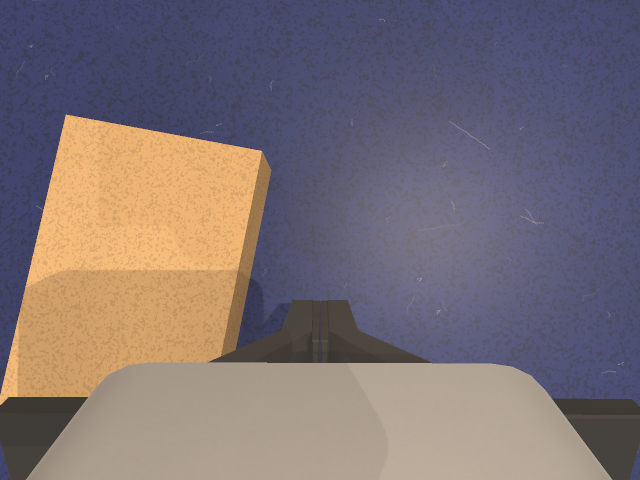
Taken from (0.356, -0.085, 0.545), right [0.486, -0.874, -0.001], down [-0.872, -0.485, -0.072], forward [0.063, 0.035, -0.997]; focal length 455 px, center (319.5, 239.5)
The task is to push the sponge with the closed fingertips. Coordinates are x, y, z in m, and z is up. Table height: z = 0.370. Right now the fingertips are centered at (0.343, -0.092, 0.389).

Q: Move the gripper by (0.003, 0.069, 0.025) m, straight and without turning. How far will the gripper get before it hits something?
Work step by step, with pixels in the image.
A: Path of the gripper's tip: (320, 315) to (116, 196)
Height above the table: 0.019 m to 0.044 m
After 0.022 m, a finger hits the sponge at (236, 274).
Answer: About 0.022 m

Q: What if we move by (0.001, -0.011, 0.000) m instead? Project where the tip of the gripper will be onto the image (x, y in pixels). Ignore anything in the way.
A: (348, 329)

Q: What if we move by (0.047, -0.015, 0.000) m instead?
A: (424, 217)
